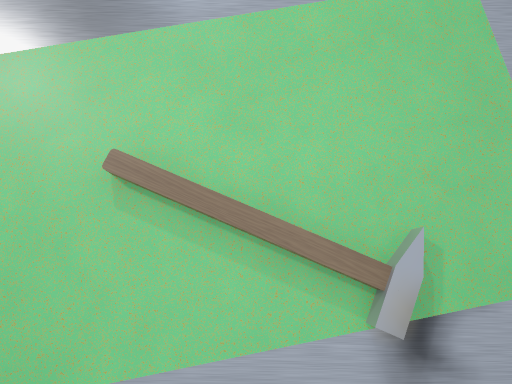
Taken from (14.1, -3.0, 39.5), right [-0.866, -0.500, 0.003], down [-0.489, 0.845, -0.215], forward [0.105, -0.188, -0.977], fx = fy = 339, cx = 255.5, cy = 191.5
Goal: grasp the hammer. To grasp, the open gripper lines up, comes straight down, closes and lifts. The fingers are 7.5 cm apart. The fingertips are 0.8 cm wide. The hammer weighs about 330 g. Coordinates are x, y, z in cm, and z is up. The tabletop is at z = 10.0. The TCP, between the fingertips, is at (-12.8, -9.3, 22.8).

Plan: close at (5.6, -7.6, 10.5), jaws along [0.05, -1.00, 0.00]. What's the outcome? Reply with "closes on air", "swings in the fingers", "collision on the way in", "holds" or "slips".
holds
